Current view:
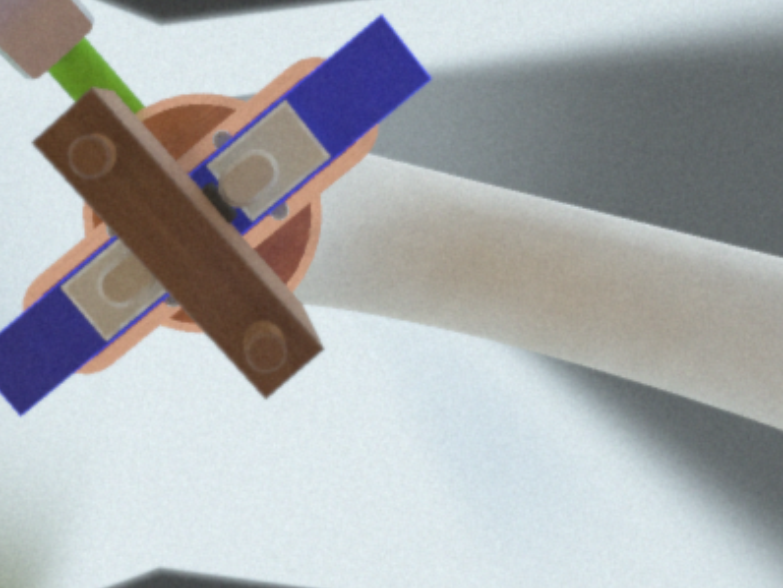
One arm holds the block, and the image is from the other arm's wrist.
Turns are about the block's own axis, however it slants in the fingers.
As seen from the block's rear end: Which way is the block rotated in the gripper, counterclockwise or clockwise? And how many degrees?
Clockwise, 2.1°
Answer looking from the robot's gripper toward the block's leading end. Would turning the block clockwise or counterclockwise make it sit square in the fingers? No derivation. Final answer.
Counterclockwise
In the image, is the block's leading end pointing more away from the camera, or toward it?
Toward
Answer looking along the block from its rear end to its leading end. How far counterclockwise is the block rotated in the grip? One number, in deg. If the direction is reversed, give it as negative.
-2.1
